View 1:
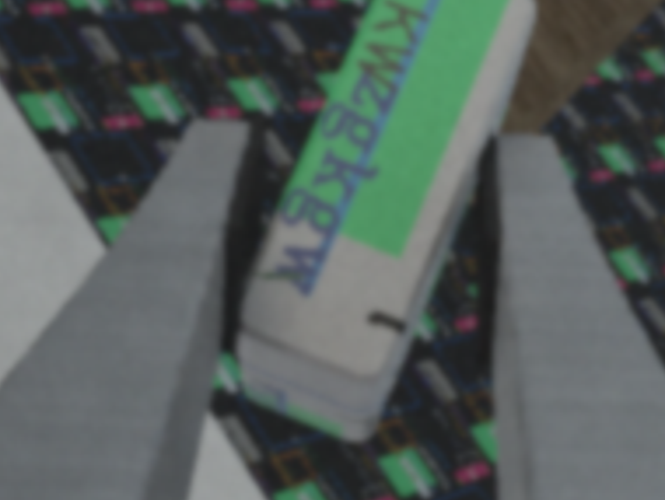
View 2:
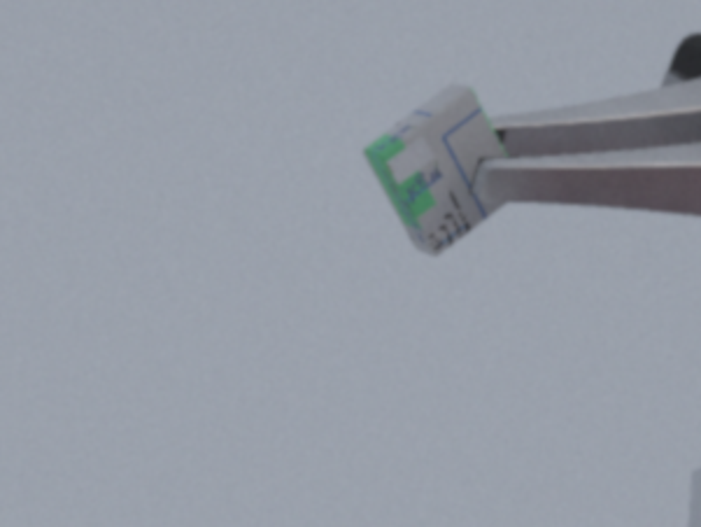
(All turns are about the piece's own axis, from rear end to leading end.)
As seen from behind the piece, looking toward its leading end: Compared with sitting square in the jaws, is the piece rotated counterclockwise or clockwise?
clockwise

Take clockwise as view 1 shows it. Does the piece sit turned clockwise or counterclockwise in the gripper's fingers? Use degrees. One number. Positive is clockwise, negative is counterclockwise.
19.7

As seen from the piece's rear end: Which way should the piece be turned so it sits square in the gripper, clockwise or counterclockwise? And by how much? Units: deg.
19.7° counterclockwise

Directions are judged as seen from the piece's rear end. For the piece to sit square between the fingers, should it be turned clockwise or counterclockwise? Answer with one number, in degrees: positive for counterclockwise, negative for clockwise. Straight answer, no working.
19.7

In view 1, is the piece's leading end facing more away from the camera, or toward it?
away
